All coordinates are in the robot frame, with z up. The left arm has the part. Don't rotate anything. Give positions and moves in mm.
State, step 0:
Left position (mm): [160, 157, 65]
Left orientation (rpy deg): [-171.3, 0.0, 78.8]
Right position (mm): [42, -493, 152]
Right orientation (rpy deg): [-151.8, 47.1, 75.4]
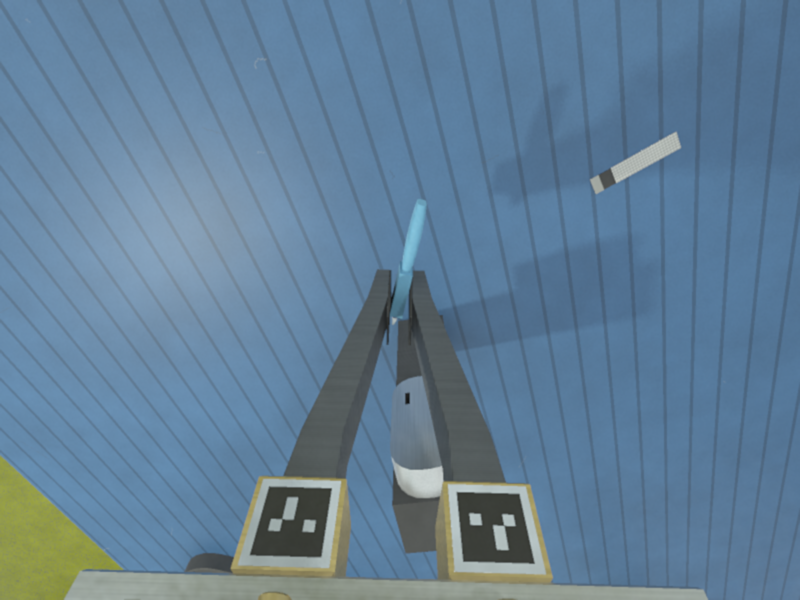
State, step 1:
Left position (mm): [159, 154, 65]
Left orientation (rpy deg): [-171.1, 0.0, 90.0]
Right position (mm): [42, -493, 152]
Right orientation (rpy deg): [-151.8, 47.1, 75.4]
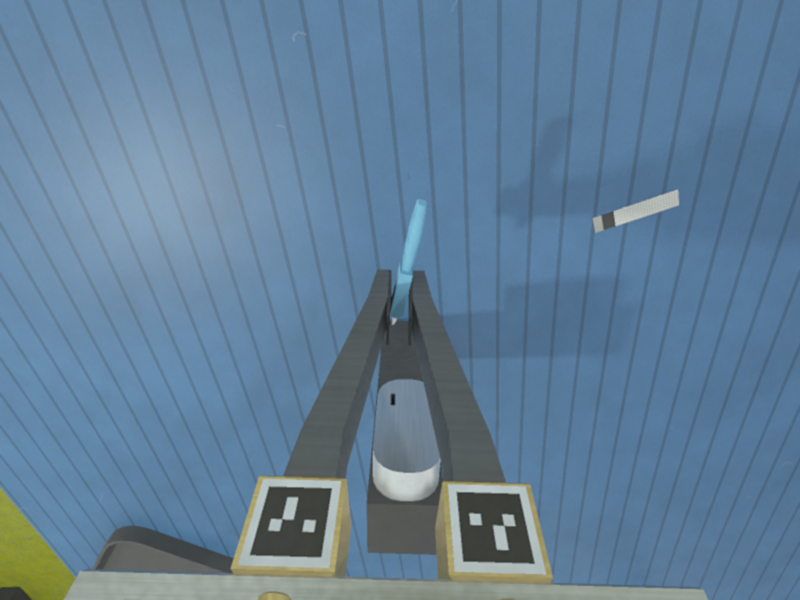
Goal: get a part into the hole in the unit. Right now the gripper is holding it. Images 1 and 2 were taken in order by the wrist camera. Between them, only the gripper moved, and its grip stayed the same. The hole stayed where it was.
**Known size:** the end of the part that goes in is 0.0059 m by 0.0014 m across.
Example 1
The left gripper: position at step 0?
[160, 157, 65]
